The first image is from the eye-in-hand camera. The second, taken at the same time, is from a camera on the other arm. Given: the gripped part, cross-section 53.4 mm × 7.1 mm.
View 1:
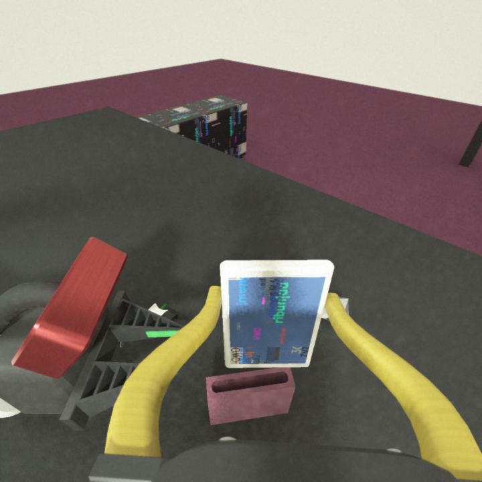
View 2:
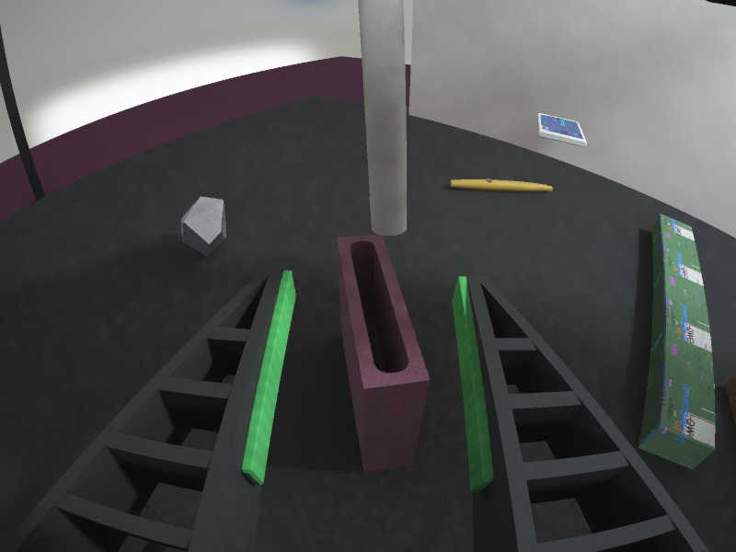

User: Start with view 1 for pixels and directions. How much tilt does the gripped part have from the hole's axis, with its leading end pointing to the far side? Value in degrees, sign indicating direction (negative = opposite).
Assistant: -3
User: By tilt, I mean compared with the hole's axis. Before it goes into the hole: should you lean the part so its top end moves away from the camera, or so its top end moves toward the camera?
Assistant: toward
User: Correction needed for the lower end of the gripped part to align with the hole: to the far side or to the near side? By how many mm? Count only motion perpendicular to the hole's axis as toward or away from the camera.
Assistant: 0 mm
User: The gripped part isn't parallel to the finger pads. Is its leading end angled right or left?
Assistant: right
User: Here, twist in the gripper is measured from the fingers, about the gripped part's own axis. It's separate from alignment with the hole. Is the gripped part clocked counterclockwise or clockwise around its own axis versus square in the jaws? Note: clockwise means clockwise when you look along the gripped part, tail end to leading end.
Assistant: counterclockwise
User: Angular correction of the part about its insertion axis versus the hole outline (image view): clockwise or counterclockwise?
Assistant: counterclockwise
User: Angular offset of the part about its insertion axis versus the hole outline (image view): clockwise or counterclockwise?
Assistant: clockwise
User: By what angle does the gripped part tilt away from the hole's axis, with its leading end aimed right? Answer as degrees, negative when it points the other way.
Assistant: 1
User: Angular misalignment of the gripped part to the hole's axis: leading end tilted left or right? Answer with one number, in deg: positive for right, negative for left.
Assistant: 1
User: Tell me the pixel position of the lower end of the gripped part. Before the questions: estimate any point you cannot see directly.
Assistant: (267, 363)
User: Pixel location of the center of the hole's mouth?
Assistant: (250, 381)
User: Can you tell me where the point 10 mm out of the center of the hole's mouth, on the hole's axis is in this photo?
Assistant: (250, 375)
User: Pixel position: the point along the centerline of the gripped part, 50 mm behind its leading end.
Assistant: (272, 310)
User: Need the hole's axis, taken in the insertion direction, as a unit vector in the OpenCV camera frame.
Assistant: [-0.02, 0.77, 0.64]
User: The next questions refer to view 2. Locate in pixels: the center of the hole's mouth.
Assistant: (374, 295)
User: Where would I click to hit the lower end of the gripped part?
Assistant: (383, 181)
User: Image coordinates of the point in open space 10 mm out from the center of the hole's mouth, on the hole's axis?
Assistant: (375, 266)
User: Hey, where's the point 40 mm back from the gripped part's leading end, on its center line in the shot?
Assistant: (376, 20)
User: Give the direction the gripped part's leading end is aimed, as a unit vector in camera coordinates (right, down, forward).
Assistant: [0.05, 0.77, 0.63]
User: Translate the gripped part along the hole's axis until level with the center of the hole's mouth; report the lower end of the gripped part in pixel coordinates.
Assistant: (380, 274)
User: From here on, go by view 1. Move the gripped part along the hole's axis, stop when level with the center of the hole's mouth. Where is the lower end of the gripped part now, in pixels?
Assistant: (263, 384)
